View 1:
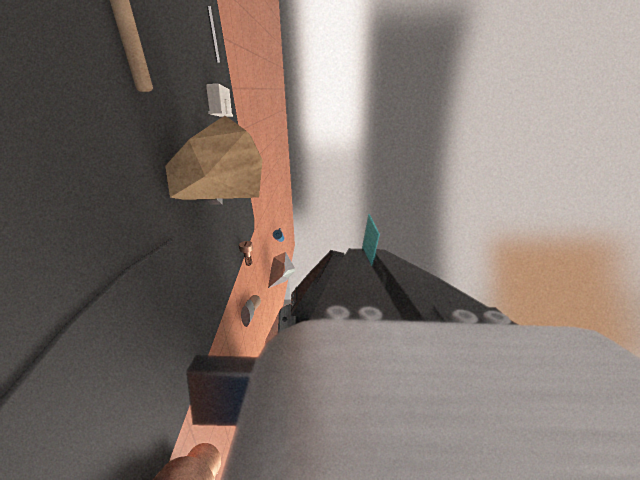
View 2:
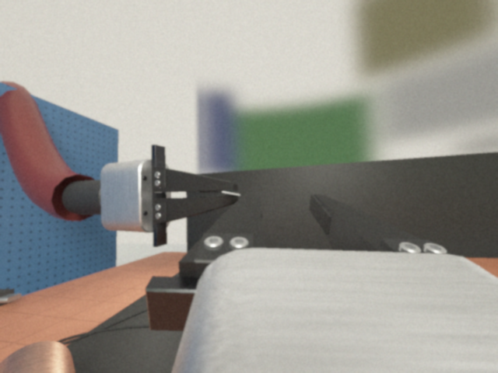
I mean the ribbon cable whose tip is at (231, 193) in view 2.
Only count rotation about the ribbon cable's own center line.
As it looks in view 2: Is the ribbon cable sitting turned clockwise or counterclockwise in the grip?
clockwise

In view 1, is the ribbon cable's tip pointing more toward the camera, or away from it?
away

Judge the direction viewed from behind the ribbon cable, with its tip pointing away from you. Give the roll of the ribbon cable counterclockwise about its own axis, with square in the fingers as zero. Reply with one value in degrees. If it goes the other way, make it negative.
+12

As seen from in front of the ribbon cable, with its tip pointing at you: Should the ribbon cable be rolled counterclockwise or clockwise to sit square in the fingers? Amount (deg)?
counterclockwise, 12°
